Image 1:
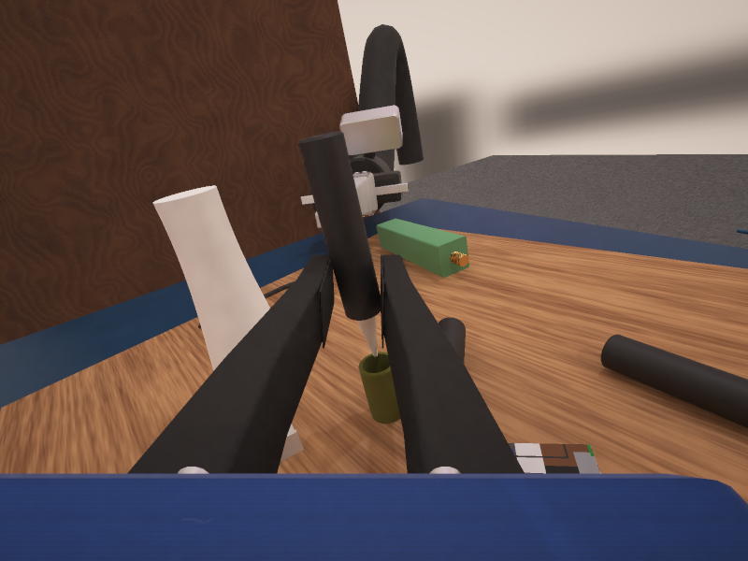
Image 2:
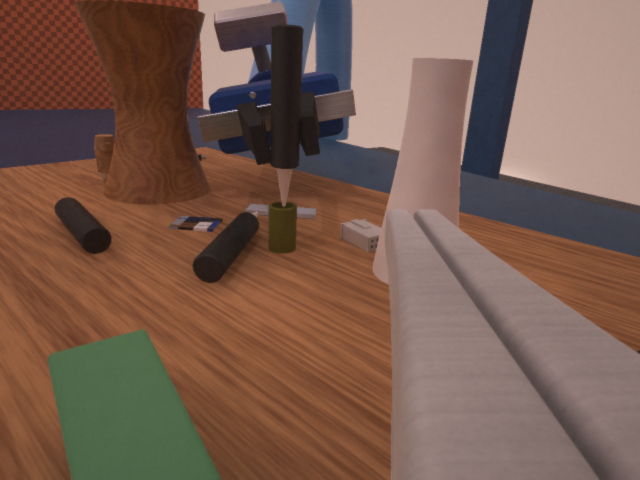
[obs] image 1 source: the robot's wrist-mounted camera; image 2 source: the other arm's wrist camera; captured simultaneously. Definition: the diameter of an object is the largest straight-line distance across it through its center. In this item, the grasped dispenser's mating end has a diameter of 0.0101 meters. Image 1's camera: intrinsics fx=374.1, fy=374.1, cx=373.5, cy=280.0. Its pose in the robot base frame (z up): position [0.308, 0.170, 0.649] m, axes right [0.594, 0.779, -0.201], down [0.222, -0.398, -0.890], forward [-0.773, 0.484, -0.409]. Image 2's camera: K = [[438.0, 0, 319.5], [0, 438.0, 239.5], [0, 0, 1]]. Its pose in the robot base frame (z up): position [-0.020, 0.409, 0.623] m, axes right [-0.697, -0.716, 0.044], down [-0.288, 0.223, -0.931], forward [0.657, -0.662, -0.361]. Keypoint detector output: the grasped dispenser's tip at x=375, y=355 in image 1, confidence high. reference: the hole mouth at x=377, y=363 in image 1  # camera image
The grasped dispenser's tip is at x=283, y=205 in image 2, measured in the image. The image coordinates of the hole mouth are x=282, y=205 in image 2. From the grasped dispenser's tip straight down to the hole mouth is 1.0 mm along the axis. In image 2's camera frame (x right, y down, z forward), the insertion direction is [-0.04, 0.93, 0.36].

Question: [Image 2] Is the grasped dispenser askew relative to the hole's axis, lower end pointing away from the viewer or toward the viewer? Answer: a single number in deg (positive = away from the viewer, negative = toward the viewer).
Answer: 0

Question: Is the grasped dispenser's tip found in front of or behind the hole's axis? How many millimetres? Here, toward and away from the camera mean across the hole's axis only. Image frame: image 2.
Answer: In front, 4.5 mm

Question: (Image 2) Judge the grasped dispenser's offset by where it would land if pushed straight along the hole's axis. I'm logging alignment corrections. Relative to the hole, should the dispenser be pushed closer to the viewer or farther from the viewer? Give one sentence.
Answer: It should be pushed farther from the viewer.

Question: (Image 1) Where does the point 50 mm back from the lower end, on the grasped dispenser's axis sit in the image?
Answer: x=351, y=259

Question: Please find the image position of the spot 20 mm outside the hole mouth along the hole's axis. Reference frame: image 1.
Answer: x=368, y=326

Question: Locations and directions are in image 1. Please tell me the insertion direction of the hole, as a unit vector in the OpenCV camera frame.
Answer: [0.20, 0.89, 0.41]

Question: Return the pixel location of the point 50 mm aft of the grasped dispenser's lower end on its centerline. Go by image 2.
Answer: x=285, y=122

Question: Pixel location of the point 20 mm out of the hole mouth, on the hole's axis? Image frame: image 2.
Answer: x=283, y=173

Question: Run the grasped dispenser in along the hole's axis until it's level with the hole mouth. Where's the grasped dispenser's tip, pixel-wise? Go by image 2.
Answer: x=283, y=207

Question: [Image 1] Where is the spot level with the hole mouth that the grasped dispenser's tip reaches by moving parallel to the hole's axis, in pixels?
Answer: x=376, y=357

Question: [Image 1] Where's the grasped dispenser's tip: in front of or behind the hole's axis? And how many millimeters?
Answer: Behind, 4.6 mm

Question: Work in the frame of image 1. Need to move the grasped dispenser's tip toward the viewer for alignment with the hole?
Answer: Yes
